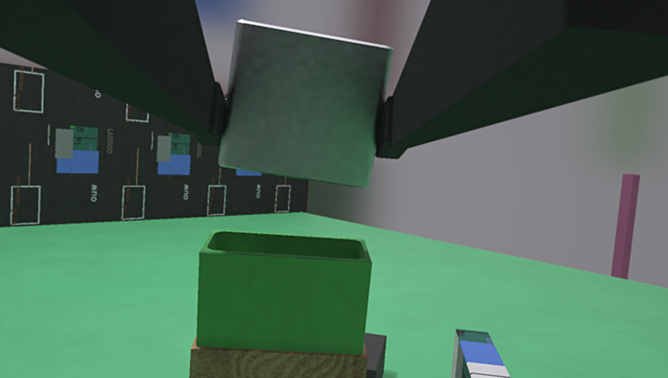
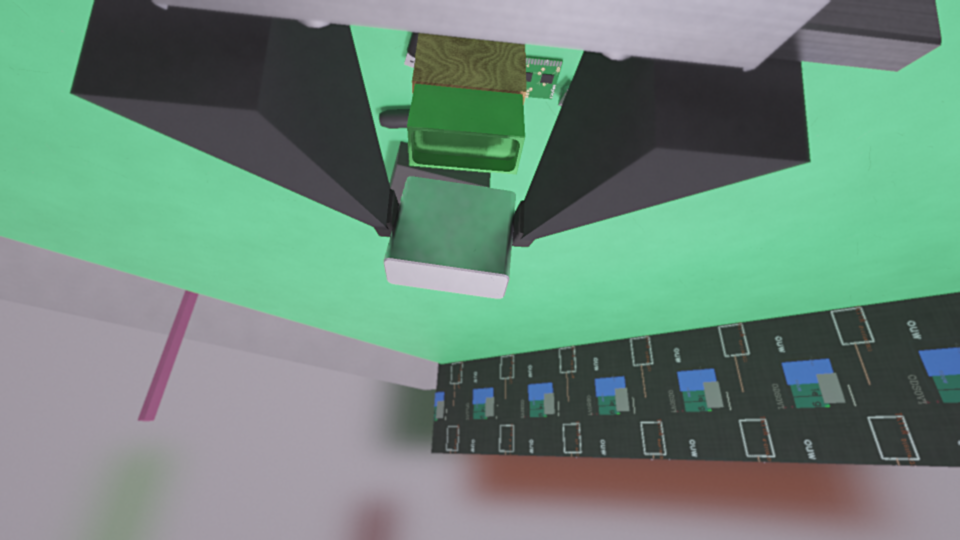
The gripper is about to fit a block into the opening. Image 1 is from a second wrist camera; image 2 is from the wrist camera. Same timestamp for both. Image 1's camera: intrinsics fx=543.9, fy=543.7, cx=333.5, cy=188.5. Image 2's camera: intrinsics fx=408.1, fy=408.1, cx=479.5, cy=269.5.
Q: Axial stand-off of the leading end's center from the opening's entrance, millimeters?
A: 20.5 mm
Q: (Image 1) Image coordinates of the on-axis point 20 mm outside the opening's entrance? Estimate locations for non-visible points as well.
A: (292, 177)
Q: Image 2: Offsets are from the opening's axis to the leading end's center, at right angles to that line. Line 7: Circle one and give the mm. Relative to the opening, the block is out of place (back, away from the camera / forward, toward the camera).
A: Back, away from the camera, 5.4 mm
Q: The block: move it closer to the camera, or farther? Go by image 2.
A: Closer
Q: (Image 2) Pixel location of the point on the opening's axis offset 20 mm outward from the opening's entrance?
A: (462, 187)
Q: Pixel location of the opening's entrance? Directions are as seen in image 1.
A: (287, 244)
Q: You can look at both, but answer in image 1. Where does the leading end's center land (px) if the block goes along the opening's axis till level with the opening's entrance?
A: (290, 239)
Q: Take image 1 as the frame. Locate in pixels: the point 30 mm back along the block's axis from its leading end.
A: (310, 70)
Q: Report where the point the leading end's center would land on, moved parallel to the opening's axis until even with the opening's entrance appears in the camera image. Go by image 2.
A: (463, 161)
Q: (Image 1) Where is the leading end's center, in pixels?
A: (294, 172)
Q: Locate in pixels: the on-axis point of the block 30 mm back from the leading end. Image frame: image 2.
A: (449, 257)
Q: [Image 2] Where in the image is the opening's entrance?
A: (465, 152)
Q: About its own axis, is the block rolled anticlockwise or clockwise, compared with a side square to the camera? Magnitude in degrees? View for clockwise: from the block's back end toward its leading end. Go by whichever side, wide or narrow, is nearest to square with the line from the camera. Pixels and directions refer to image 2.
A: Anticlockwise, 4°
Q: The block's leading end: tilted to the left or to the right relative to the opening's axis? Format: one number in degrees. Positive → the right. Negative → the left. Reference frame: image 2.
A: 5
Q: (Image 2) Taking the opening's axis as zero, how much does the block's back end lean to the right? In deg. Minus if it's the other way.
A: -5
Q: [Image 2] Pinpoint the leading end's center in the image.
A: (460, 197)
